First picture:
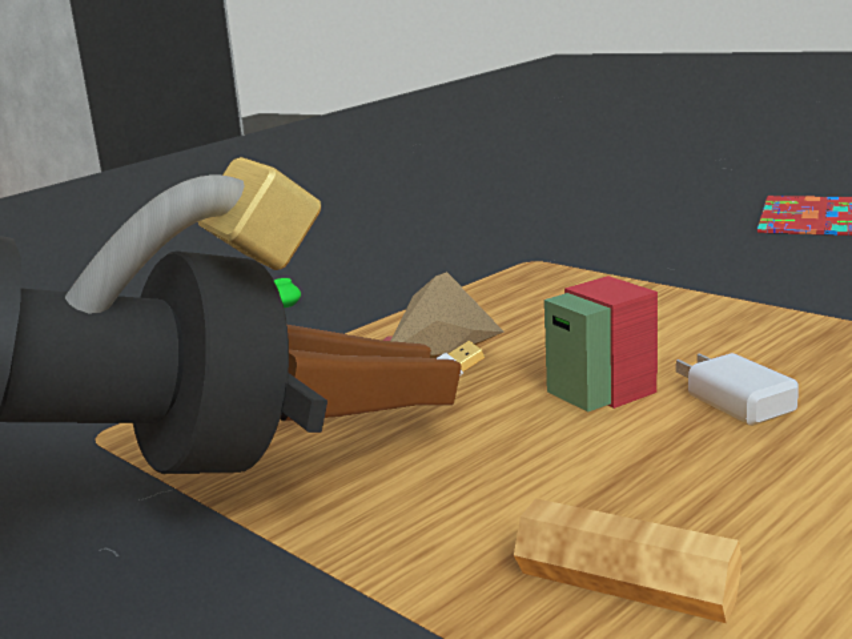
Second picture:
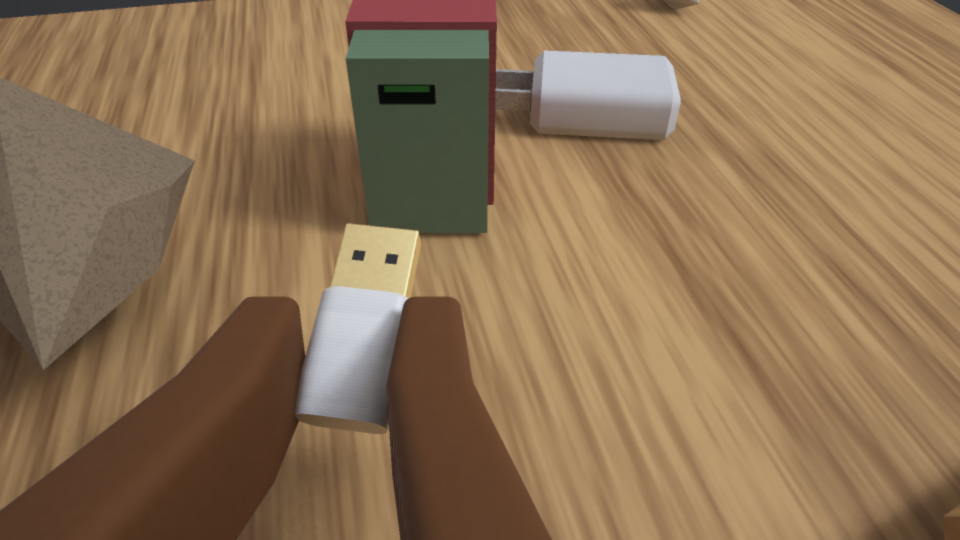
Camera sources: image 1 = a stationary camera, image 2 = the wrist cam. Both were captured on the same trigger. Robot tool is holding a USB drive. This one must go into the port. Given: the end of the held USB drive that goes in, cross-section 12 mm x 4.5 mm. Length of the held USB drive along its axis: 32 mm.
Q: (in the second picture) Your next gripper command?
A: Tilt the USB drive's tail end 3.2° right and 21.7° closer to the camera, pivoting on its leading end. Then push it straight in.
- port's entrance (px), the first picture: (561, 323)
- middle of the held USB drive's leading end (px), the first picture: (477, 348)
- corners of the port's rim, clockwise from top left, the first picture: (552, 314), (569, 321), (569, 331), (552, 324)
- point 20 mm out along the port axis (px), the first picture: (525, 334)
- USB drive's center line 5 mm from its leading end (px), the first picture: (467, 354)
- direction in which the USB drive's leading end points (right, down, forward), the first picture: [0.83, -0.52, 0.22]
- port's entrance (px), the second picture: (406, 94)
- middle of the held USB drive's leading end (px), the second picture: (384, 233)
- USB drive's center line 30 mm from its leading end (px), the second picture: (343, 411)
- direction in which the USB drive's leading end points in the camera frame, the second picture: [0.13, -0.89, 0.45]
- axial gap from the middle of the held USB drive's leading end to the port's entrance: 46.3 mm
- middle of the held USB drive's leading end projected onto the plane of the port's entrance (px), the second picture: (406, 94)
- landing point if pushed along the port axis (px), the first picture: (560, 323)
